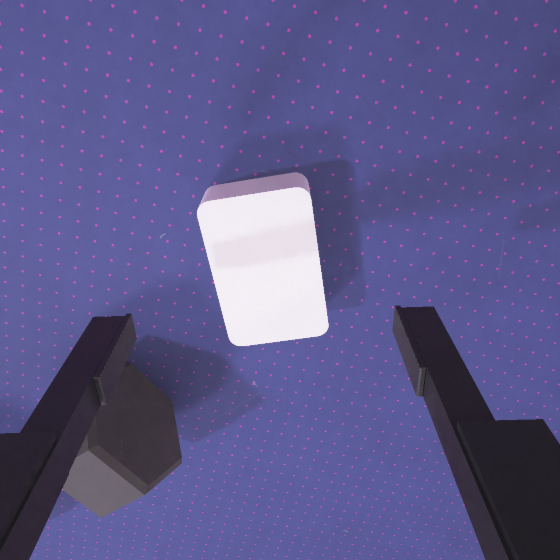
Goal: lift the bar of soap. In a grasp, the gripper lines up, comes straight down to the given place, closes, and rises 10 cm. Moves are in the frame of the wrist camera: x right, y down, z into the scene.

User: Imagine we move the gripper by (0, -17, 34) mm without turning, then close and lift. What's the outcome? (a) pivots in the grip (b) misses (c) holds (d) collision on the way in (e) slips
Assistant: b

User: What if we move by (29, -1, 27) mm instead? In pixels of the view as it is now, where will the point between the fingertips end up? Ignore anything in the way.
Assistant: (330, 313)

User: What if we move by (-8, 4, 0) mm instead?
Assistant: (242, 333)

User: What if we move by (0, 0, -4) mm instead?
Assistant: (263, 322)

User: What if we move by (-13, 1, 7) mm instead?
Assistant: (231, 322)
